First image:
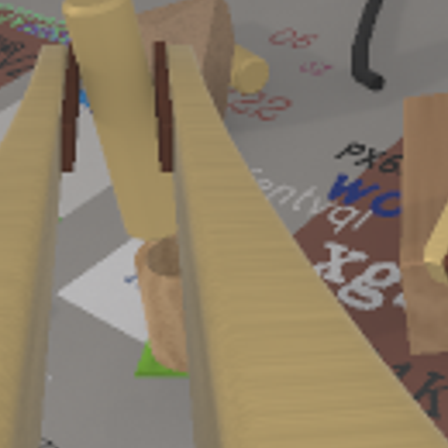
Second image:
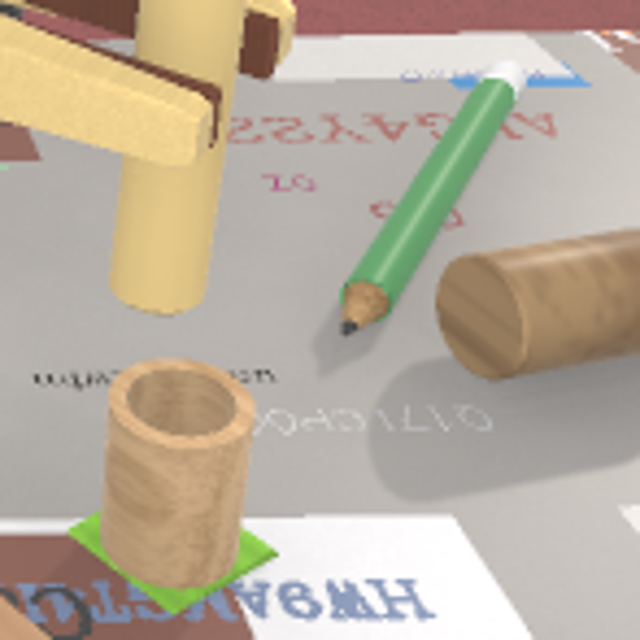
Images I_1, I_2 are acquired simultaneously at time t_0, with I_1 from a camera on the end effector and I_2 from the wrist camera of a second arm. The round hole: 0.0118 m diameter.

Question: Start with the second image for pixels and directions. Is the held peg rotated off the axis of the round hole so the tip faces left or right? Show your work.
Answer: Tip at [155, 294]
30 mm back along its center line: [186, 49]
If it were straight, that would be at [173, 57]
The difference has a component of 11.9 px right
At about 10.25 px/mm, that's 11.9 / 10.25 = 1.2 mm
Its back end leans asin(1.2 / 30) = 2° that way, so its tip points left
Final answer: left

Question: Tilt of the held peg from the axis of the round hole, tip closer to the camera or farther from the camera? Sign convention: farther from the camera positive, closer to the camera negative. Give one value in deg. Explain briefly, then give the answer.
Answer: Tip at [155, 294]
30 mm back along its center line: [186, 49]
If it were straight, that would be at [173, 57]
The difference has a component of 9.5 px farther from the camera
At about 4.45 px/mm, that's 9.5 / 4.45 = 2.1 mm
Its back end leans asin(2.1 / 30) = 4° that way, so its tip points closer to the camera
Final answer: -4

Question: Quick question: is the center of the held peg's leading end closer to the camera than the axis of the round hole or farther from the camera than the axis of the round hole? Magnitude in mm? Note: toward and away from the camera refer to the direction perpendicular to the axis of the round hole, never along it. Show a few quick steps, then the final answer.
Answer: The second image: tip at [155, 294], round hole at [181, 401]
The first image: tip at [157, 225], round hole at [179, 255]
Let g be the gap along the axis, d the offset away from the second image's camera, and s the offset to the right in the second image
s ≈ -3.7 mm
In the second image it looks 11.5 mm out along the axis: 0.78 g + 0.63 d + 0.01 s = 11.5
In the first image it looks -2.8 mm across the axis (right is positive): -0.93 d - 0.37 s = -2.8
Solving: g = 11.2 mm, d = 4.5 mm
Final answer: farther, 4.5 mm

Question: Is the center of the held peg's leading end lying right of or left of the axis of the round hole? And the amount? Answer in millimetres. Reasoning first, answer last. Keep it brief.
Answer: Tip at [155, 294], round hole at [181, 401]
Gap along the axis ≈ 11.2 mm
Pushed straight in, it lands at [149, 373]
Its miss has a component of 34.0 px left
Scale that way ≈ 9.26 px/mm
Offset = 34.0 / 9.26 = 3.7 mm
Final answer: left, 3.7 mm
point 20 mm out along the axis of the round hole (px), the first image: [164, 162]
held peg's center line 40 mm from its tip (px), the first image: [98, 11]
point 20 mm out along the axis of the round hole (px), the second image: [194, 255]
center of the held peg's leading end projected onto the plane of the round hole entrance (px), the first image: [166, 276]

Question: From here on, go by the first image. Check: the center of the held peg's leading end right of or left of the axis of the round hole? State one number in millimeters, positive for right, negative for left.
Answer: -2.9

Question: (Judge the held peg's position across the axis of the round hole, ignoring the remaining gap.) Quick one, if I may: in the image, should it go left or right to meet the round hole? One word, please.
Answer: right
